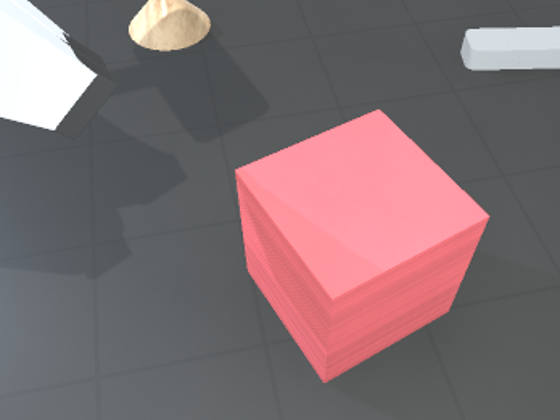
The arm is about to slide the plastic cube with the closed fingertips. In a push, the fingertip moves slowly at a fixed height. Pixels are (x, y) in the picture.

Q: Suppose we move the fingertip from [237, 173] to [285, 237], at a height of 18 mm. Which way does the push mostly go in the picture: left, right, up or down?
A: down

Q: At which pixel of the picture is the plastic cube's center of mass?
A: [351, 247]

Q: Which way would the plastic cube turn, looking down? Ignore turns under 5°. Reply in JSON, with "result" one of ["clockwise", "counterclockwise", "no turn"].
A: {"result": "counterclockwise"}
